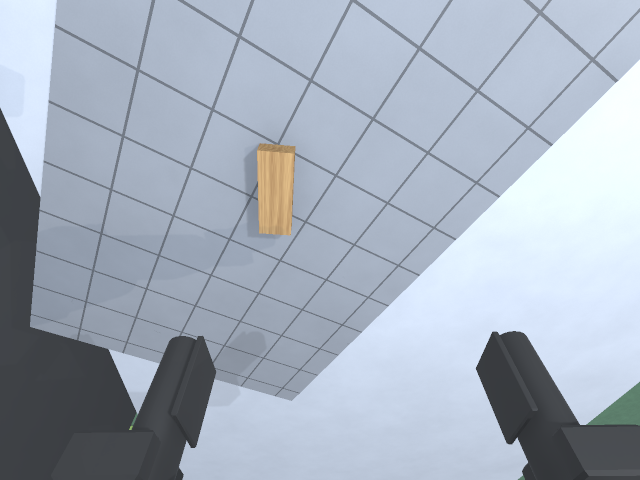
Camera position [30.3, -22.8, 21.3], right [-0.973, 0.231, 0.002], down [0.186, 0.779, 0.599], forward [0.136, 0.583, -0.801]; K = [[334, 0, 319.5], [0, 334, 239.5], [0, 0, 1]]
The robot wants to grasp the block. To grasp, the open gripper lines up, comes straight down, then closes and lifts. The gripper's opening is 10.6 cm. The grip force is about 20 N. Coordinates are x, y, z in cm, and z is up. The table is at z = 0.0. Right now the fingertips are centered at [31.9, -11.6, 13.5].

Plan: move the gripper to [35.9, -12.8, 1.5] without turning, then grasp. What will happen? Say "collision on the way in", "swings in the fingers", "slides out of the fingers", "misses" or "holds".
misses
